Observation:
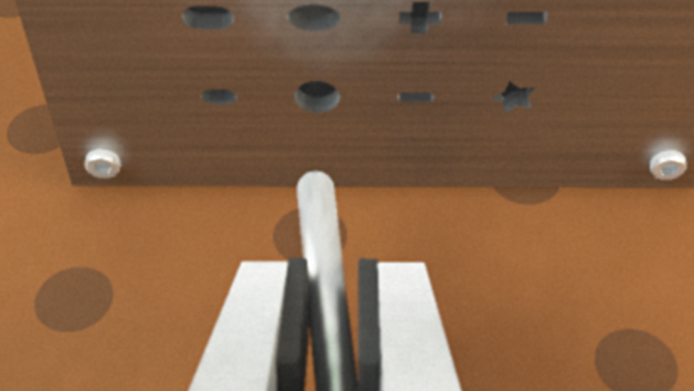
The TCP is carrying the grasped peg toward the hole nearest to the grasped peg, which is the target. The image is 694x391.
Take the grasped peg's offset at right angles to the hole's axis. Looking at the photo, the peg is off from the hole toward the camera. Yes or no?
No

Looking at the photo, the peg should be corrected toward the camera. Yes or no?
Yes

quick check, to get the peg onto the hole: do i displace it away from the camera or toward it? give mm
toward the camera, 1 mm

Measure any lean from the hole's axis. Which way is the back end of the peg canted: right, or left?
It's canted right.

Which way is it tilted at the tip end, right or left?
left

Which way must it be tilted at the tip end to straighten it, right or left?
right
